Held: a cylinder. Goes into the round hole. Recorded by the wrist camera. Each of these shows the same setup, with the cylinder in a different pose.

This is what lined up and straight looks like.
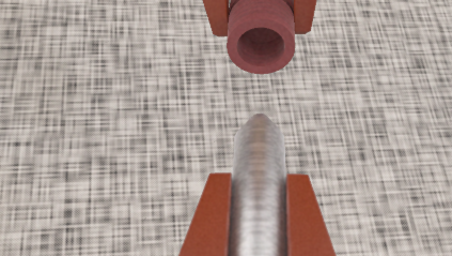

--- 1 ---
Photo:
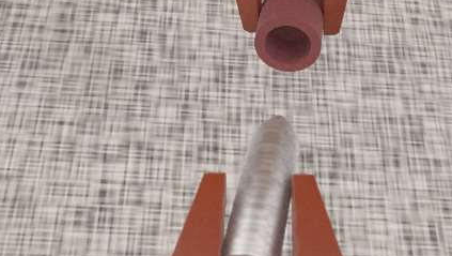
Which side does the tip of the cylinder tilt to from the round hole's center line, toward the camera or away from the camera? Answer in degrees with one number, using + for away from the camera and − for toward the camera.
1
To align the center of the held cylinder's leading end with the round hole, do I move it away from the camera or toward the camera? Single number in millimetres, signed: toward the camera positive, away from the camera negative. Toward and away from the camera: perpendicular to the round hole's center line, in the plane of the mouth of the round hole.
-1.3
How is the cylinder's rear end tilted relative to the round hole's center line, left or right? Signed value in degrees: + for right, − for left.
-2
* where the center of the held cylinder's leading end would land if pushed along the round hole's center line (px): (291, 41)
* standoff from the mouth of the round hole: 28.5 mm
